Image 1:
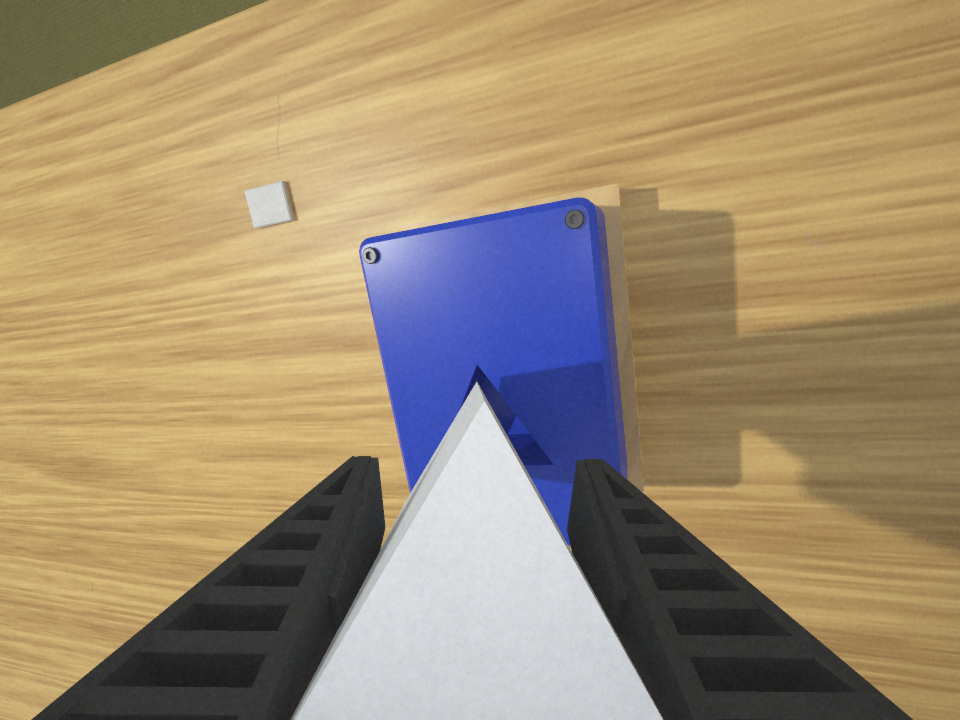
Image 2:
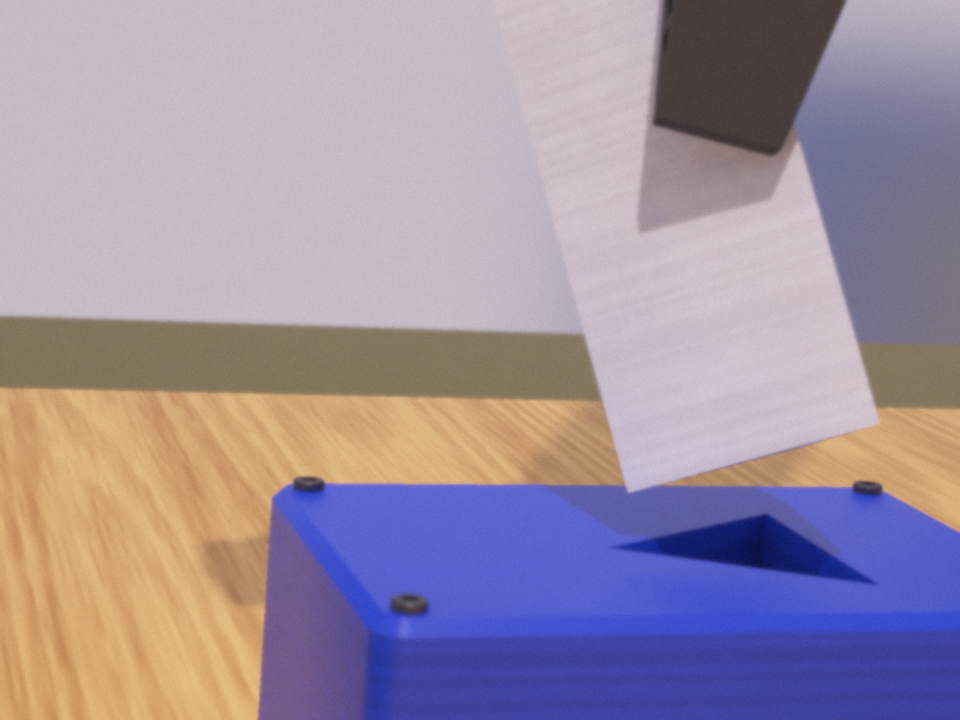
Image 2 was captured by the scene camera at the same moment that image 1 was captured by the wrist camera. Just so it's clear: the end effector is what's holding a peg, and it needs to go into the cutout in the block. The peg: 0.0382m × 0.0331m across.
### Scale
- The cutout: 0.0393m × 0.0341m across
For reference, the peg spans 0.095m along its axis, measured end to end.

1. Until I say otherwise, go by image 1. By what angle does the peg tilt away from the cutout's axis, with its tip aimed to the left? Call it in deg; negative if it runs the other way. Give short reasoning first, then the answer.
Tip at (475, 457)
50 mm back along its center line: (477, 507)
If it were straight, that would be at (396, 575)
The difference has a component of 75.1 px to the right
At about 5.09 px/mm, that's 75.1 / 5.09 = 14.8 mm
Its back end leans asin(14.8 / 50) = 17° that way, so its tip points to the left
So: 17
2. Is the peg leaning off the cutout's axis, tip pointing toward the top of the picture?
No
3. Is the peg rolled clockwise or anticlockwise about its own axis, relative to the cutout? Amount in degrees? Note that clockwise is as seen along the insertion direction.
Clockwise, 8°
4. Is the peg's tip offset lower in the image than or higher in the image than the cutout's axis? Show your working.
Tip at (475, 457), cutout at (488, 432)
Gap along the axis ≈ 14.2 mm
Pushed straight in, it lands at (489, 437)
Its miss has a component of 4.4 px toward the bottom of the picture
Scale that way ≈ 2.89 px/mm
Offset = 4.4 / 2.89 = 1.5 mm
So: Lower
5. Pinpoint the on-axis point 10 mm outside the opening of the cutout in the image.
(478, 446)
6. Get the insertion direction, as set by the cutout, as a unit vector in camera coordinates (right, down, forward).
[0.30, -0.27, 0.91]
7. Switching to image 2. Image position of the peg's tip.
(770, 454)
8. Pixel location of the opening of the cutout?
(750, 547)
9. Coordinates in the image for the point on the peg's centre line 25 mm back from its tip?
(724, 291)
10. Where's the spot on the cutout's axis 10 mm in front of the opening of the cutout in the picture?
(757, 482)
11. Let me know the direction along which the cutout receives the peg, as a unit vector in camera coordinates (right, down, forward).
[-0.08, 0.98, 0.18]
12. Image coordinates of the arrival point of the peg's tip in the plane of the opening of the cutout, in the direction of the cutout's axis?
(760, 547)
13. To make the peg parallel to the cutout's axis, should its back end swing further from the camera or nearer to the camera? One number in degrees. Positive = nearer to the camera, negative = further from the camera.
13
